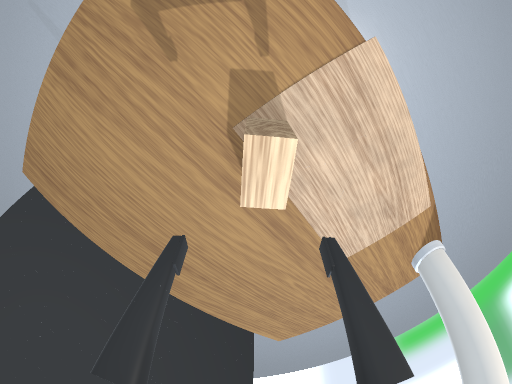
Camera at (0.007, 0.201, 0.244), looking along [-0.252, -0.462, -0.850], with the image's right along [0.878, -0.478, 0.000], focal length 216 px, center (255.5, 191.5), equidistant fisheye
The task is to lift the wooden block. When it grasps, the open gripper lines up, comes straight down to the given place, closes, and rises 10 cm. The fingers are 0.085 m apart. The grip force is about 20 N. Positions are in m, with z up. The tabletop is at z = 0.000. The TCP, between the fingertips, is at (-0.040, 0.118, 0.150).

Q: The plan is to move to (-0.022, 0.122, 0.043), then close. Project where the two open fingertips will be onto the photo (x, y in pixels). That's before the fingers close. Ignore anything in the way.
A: (226, 157) and (309, 158)

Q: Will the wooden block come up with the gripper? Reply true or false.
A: true
